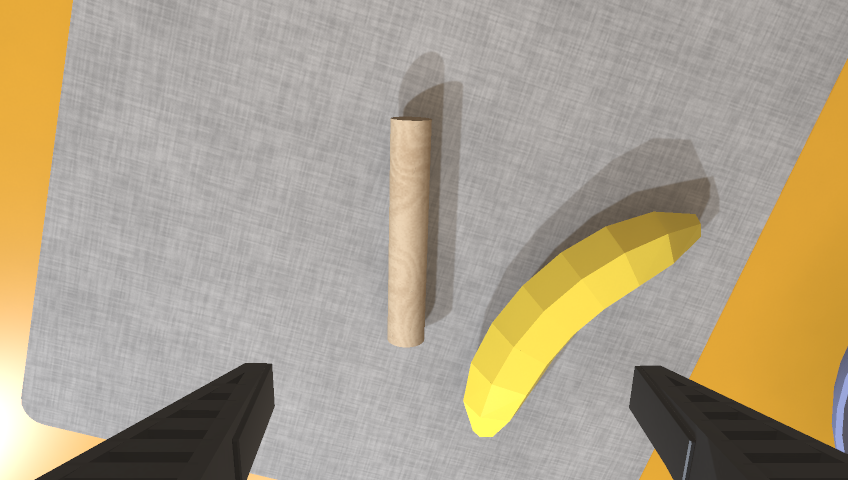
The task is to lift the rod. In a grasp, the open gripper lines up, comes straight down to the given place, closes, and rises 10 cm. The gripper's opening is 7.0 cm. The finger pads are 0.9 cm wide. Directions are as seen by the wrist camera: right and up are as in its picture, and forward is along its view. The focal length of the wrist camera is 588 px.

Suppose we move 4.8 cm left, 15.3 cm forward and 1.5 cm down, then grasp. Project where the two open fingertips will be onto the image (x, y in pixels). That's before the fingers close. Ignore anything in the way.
(253, 333) and (408, 334)

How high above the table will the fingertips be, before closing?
0.5 cm

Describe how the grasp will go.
A finger hits the rod on the way in.
